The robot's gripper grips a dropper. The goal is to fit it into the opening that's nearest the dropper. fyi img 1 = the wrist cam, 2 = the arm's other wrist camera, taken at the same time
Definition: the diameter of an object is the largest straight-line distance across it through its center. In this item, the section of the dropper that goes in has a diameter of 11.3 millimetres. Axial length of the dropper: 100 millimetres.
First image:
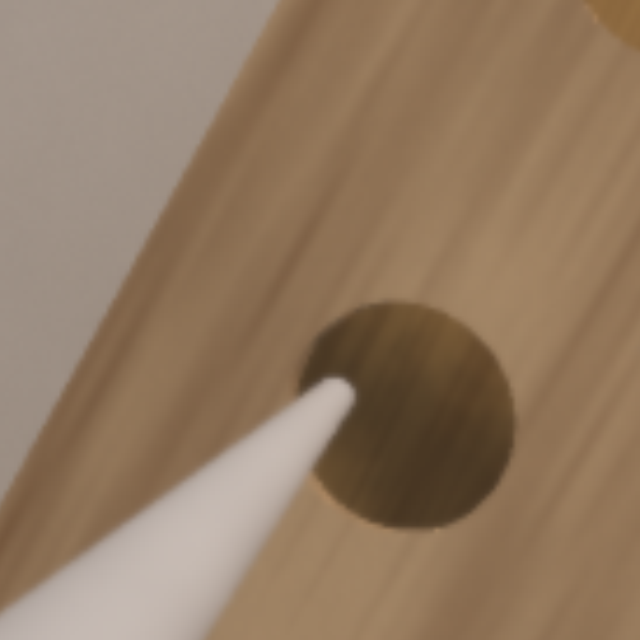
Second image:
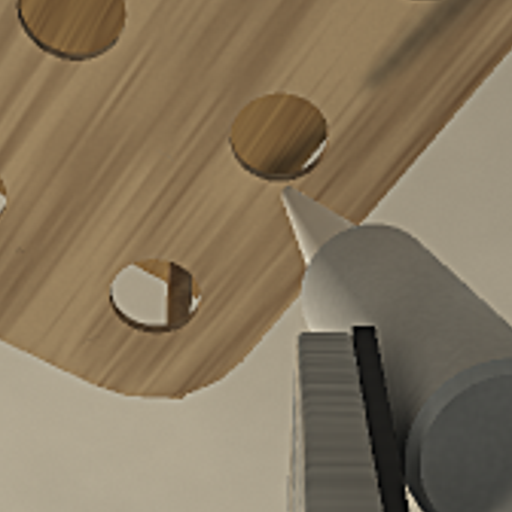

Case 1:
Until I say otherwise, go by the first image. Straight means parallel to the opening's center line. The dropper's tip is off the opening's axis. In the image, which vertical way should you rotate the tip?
Down
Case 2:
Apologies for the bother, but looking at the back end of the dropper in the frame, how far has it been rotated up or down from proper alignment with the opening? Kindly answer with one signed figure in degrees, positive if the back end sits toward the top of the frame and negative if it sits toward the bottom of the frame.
-19.2°
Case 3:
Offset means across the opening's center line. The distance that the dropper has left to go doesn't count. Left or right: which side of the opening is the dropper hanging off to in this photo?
left
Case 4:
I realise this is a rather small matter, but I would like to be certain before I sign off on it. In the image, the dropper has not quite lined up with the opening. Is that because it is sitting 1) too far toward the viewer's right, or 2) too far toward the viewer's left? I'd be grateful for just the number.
2
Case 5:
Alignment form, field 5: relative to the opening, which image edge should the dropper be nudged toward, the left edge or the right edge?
Right edge
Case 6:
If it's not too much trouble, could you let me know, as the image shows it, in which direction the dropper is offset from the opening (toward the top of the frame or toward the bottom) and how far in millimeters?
Toward the top of the frame, 2 mm
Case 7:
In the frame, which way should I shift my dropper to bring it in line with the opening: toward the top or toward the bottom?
bottom
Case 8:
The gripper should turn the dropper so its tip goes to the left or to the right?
So the tip goes to the left.
